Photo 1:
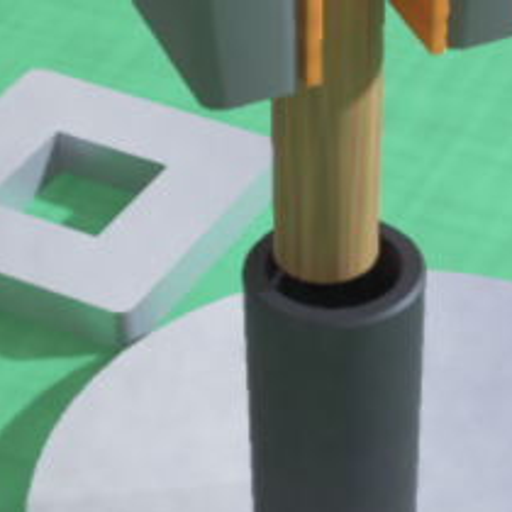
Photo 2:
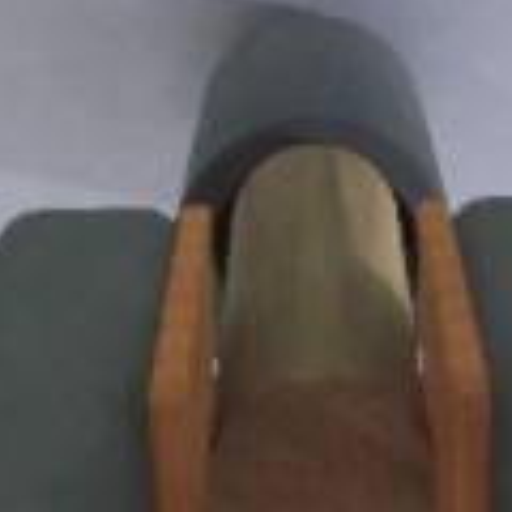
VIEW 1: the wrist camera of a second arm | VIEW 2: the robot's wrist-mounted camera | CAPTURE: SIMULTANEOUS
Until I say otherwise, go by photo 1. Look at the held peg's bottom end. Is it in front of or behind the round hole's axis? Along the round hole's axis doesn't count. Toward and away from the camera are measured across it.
Behind
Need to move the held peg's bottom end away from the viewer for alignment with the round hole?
No
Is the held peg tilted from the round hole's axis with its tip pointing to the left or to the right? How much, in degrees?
Left, 1°
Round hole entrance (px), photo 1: (333, 265)
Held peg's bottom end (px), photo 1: (325, 249)
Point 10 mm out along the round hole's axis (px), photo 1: (333, 163)
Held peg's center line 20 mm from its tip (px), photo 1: (326, 38)
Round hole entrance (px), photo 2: (314, 259)
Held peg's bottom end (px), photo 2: (315, 224)
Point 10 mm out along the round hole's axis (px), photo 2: (315, 320)
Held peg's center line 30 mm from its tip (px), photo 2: (321, 461)
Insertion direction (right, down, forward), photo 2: [-0.03, -0.12, 0.99]
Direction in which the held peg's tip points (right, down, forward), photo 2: [-0.03, -0.14, 0.99]
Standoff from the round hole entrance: 0.3 mm
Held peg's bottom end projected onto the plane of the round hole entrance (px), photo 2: (315, 222)
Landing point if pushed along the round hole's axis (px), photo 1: (325, 251)
